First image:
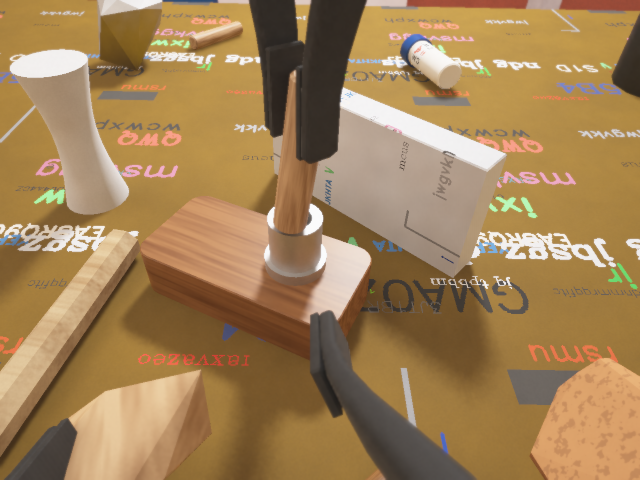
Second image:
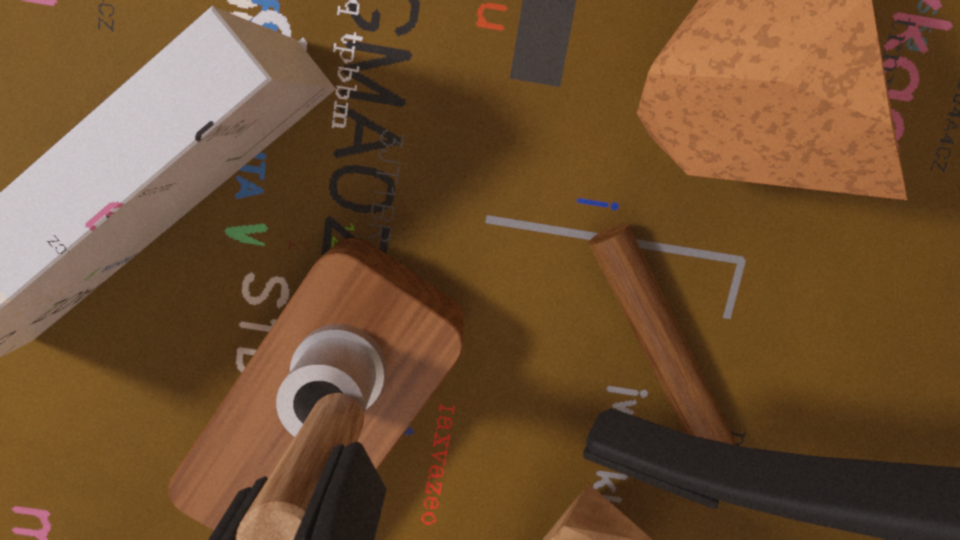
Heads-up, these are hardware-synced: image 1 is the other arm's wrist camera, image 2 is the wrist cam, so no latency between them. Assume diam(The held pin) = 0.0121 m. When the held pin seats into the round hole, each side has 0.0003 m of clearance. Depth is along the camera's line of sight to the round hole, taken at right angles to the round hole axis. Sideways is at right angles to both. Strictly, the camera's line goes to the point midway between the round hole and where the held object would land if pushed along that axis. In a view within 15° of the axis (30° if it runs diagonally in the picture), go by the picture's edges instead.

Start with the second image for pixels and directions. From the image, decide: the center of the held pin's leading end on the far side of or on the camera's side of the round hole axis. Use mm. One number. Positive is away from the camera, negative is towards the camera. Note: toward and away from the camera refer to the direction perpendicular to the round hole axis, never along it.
0
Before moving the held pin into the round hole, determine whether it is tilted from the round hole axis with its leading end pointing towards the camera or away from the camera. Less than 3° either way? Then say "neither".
away
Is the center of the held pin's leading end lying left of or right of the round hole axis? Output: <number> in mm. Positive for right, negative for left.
5
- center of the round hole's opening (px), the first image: [295, 217]
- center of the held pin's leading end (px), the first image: [289, 224]
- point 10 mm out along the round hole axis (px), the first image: [294, 195]
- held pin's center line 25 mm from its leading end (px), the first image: [298, 166]
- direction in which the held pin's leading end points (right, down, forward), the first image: [-0.15, 0.72, 0.68]
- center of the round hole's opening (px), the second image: [320, 405]
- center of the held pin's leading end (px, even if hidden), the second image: [338, 417]
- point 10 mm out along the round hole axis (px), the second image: [309, 425]
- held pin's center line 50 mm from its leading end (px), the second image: [285, 524]
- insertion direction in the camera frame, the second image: [-0.01, -0.23, 0.97]
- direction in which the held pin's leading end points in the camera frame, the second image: [-0.05, -0.11, 0.99]
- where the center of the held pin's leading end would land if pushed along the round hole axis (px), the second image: [339, 415]
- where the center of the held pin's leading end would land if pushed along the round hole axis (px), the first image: [289, 225]
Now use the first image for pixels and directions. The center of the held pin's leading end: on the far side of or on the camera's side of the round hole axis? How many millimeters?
camera's side, 4 mm
